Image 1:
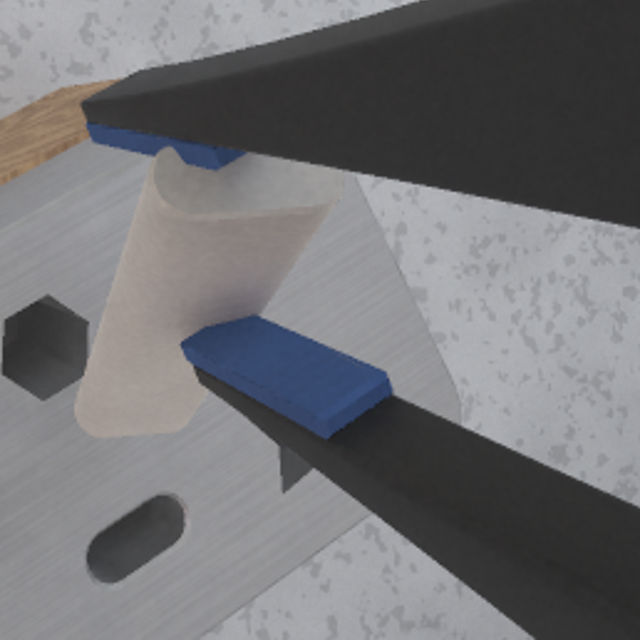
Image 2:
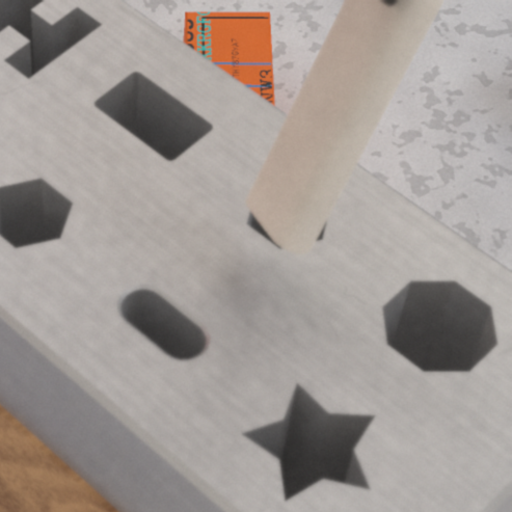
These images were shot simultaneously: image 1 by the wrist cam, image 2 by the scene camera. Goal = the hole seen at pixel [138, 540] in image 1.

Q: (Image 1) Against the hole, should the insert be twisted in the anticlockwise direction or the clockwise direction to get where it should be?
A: anticlockwise
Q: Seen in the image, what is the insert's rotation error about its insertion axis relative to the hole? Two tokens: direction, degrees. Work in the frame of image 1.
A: clockwise 26
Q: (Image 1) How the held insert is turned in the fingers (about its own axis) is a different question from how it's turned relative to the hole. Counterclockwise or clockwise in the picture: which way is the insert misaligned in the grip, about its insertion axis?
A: clockwise
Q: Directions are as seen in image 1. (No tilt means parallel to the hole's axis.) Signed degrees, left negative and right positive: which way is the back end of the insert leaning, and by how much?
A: -14°
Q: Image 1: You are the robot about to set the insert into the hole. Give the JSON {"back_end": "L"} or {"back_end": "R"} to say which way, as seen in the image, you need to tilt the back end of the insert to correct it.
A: {"back_end": "R"}
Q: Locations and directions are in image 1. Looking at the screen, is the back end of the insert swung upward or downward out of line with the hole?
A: upward
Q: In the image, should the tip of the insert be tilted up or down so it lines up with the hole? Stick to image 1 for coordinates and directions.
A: up
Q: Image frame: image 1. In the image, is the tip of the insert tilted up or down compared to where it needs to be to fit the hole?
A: down
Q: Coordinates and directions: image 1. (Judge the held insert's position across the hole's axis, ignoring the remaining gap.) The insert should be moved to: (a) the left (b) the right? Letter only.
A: b
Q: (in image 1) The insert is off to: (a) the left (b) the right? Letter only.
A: a
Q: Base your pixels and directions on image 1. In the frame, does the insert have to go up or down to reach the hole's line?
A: It has to go down in the frame.
